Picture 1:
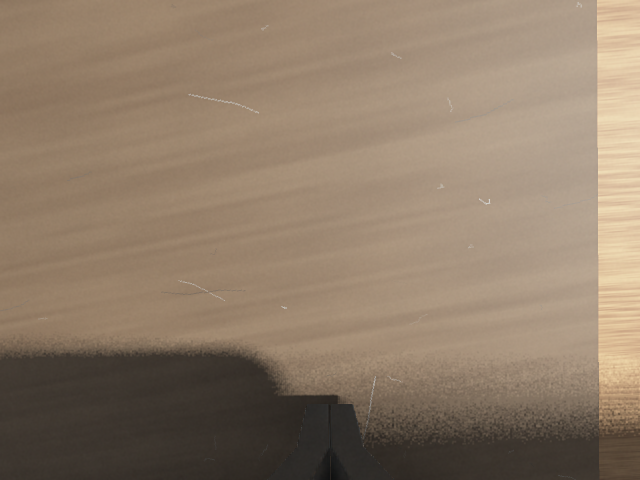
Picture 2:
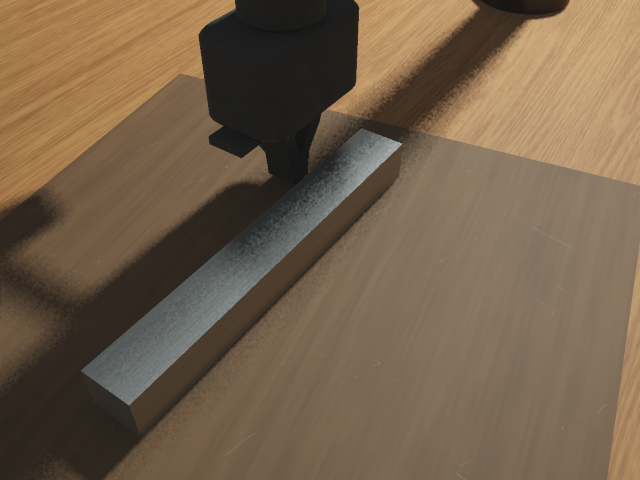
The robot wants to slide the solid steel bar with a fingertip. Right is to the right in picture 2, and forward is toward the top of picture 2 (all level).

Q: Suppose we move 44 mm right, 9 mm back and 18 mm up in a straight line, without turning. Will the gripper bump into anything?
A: Yes
